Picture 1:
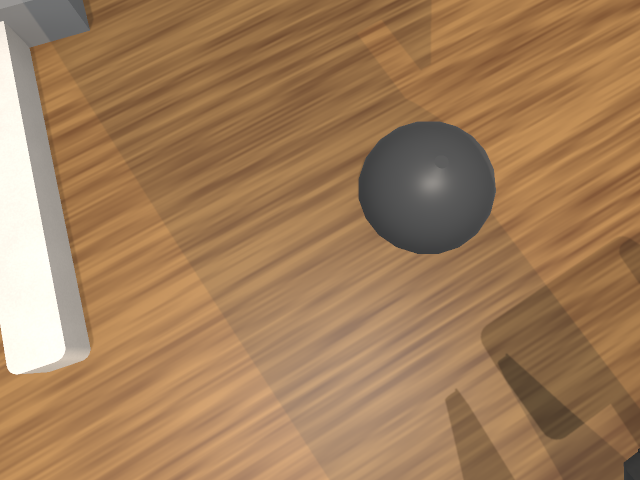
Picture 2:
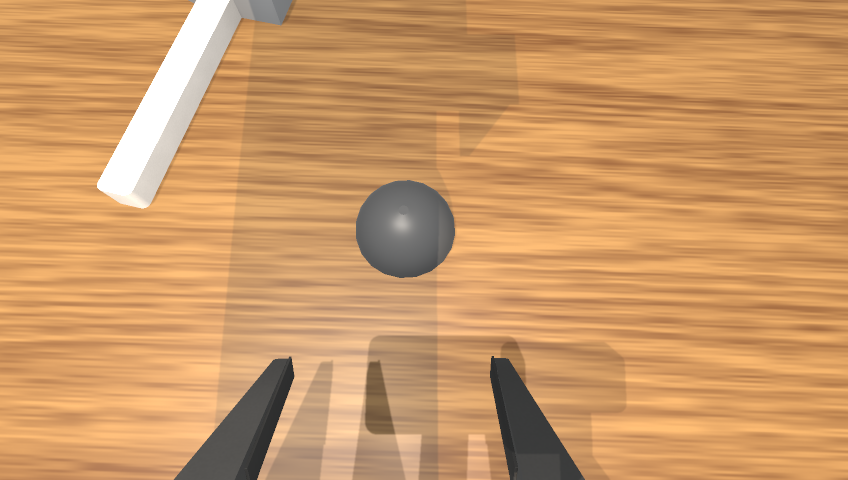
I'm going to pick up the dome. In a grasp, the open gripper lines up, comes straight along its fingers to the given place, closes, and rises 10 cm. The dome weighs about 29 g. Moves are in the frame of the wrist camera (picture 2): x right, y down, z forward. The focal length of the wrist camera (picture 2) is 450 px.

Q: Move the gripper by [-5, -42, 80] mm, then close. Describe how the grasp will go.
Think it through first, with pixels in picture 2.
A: Open fingertips: [329, 239] and [457, 239]
Their height above the table: 27 mm
Way in: clear.
Between the pads: nothing. They close 2 mm short of it.
Answer: The fingers miss it, and close on air.

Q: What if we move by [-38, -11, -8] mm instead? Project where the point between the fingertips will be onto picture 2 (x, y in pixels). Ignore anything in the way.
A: [267, 338]

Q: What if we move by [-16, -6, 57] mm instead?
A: [365, 318]

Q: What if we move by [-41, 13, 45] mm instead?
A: [303, 368]

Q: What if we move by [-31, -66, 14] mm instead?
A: [307, 173]

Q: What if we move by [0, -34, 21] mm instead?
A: [395, 259]

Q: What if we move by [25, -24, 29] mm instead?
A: [460, 285]

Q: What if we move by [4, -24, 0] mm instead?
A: [405, 292]

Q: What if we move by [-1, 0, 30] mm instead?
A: [395, 345]
